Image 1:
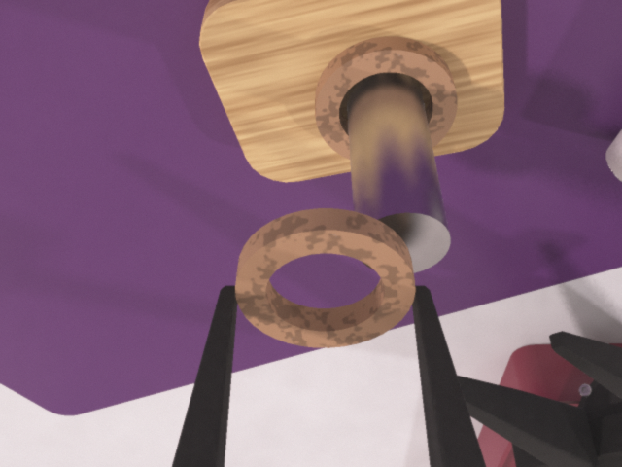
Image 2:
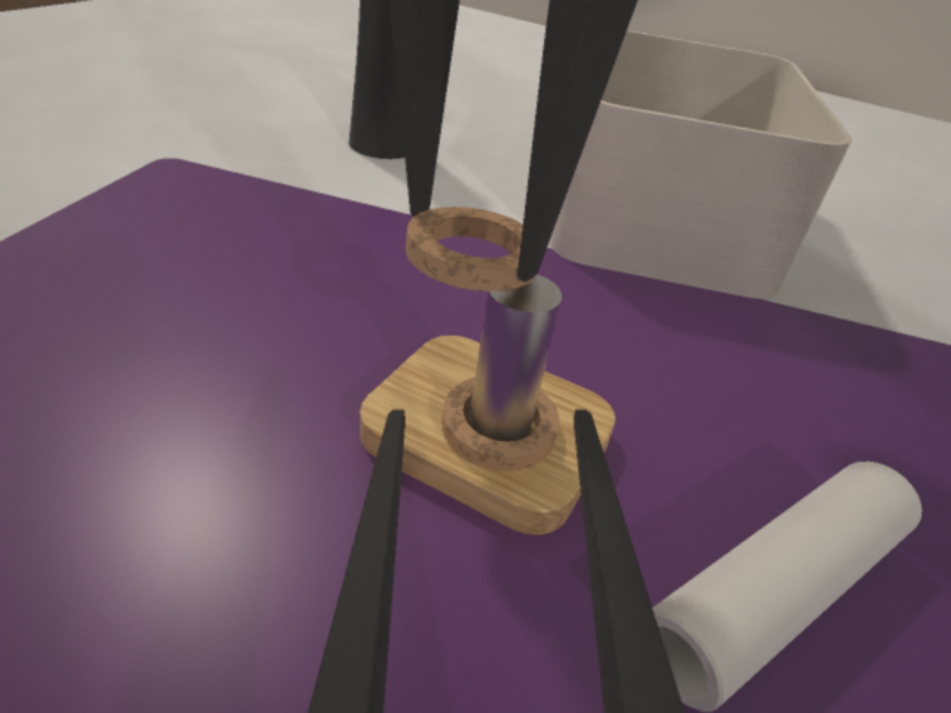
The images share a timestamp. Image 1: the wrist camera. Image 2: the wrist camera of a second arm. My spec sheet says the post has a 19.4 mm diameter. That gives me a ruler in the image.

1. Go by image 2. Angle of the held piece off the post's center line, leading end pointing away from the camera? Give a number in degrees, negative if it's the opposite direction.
-3
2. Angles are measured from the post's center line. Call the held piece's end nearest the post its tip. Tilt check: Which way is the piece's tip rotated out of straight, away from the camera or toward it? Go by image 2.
The tip is rotated 3° toward the camera.
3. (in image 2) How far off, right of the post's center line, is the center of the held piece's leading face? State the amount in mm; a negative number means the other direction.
-15.2
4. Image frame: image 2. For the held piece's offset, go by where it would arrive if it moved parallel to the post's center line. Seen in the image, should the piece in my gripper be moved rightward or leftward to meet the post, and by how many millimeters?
Rightward, 15.2 mm
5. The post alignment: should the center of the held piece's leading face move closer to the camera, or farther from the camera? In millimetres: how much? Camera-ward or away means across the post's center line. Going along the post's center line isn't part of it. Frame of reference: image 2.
6.6 mm closer
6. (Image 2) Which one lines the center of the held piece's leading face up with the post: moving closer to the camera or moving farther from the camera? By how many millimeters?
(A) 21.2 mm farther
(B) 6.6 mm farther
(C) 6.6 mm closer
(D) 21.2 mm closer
C
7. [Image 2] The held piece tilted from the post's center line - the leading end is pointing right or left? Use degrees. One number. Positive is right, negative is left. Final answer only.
-2
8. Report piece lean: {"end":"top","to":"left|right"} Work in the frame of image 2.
{"end":"top","to":"right"}
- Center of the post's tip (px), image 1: [402, 245]
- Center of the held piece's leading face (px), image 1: [324, 271]
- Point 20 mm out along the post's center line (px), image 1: [413, 327]
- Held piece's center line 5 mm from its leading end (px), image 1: [325, 290]
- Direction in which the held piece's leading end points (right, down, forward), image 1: [0.00, -0.70, 0.72]
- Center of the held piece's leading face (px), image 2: [472, 256]
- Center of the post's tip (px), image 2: [525, 290]
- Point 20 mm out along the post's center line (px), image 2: [538, 222]
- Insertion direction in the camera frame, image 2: [-0.11, 0.77, 0.62]
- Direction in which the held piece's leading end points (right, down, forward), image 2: [-0.16, 0.80, 0.58]
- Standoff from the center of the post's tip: 3.8 mm
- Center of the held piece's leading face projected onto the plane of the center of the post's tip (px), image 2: [470, 269]
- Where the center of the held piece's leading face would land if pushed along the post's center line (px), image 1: [324, 257]
